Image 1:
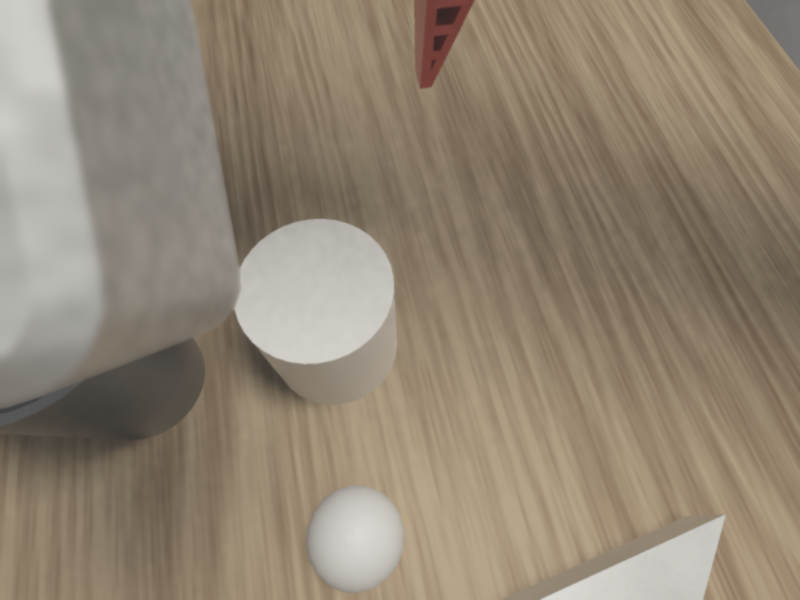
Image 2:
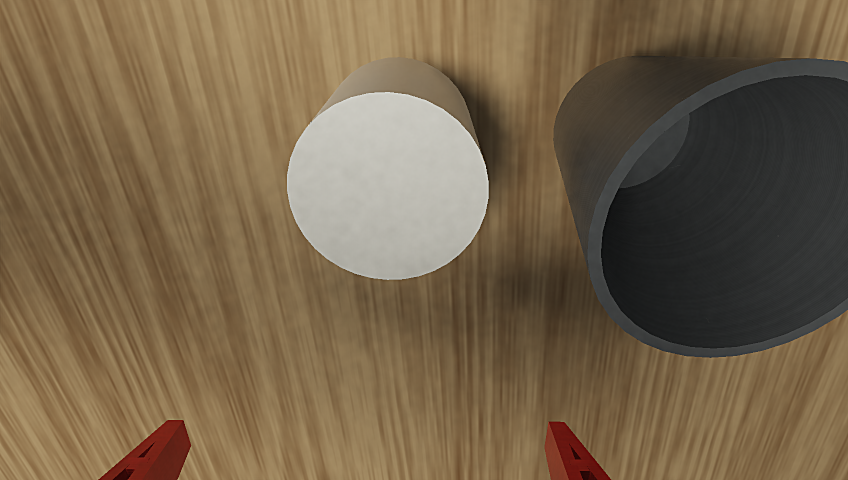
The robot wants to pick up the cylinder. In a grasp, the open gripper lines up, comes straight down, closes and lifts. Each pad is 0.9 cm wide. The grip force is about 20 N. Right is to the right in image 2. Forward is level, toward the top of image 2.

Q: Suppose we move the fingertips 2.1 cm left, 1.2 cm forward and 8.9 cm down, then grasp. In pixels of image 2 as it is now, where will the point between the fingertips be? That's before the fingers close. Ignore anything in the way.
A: (335, 227)

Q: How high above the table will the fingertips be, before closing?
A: 3.5 cm

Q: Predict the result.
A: A finger hits the cylinder on the way in.

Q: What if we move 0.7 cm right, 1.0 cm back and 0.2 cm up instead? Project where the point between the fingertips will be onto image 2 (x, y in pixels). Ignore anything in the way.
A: (395, 467)

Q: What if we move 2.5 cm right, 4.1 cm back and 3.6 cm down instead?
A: (455, 433)
